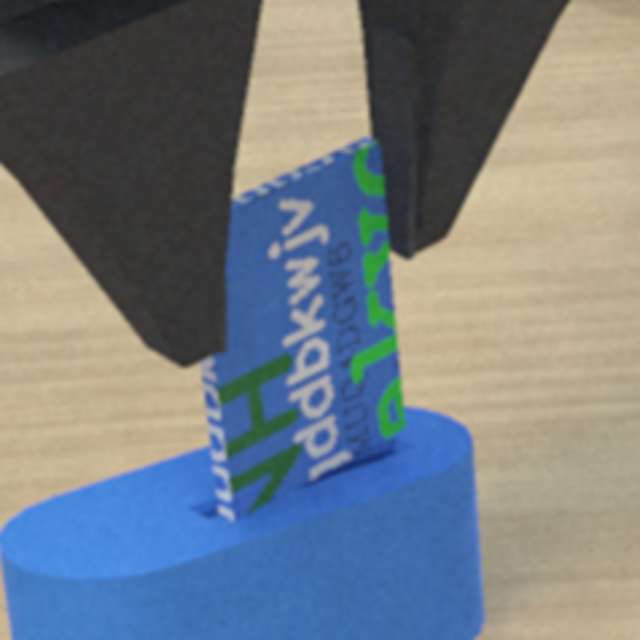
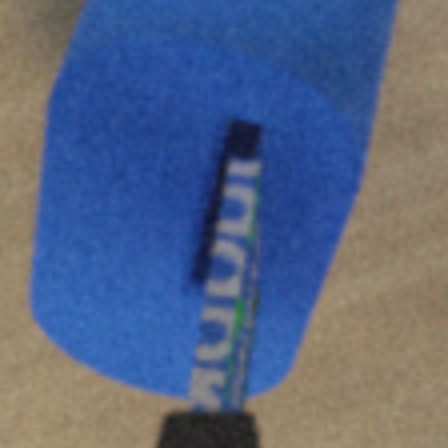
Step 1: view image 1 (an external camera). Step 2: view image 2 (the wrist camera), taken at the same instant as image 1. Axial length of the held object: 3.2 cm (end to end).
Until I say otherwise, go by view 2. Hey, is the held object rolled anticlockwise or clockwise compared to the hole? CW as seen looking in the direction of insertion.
anticlockwise

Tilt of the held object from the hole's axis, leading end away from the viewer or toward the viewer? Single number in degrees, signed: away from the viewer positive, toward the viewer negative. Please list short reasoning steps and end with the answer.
Leading end at (246, 237)
10 mm back along its center line: (226, 361)
If it were straight, that would be at (216, 354)
The difference has a component of 5.0 px away from the viewer
At about 6.54 px/mm, that's 5.0 / 6.54 = 0.8 mm
Its tail end leans asin(0.8 / 10) = 5° that way, so its leading end points toward the viewer
Final answer: -5

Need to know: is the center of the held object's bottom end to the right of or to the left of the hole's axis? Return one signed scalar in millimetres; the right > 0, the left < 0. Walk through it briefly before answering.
Leading end at (246, 237), hole at (221, 215)
Gap along the axis ≈ 1.2 mm
Pushed straight in, it lands at (250, 224)
Its miss has a component of 29.7 px to the right
Scale that way ≈ 12.98 px/mm
Offset = 29.7 / 12.98 = 2.3 mm
Final answer: +2.3

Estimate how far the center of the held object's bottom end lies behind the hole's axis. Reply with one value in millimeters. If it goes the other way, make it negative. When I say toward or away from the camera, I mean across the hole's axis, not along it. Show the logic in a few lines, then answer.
View 2: leading end at (246, 237), hole at (221, 215)
View 1: leading end at (315, 472), hole at (304, 477)
Let g be the gap along the axis, d the offset away from view 2's camera, and s the offset to the right in view 2
s ≈ 2.3 mm
In view 2 it looks 1.1 mm out along the axis: 0.85 g + 0.53 d - 0.01 s = 1.1
In view 1 it looks 1.2 mm across the axis (right is positive): -0.84 d + 0.54 s = 1.2
Solving: g = 1.3 mm, d = 0.1 mm
Final answer: +0.1
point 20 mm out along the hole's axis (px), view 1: (287, 290)
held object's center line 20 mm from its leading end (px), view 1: (295, 293)
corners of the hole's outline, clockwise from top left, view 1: (196, 507), (393, 441), (408, 447), (210, 515)
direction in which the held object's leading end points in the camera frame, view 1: [0.08, 0.85, 0.53]
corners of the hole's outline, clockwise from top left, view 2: (227, 121), (262, 131), (216, 296), (186, 288)
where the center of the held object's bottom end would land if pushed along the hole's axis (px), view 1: (316, 483)

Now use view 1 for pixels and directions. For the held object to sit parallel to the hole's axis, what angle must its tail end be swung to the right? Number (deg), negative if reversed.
+1

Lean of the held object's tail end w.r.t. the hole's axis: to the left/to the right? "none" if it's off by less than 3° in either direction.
none
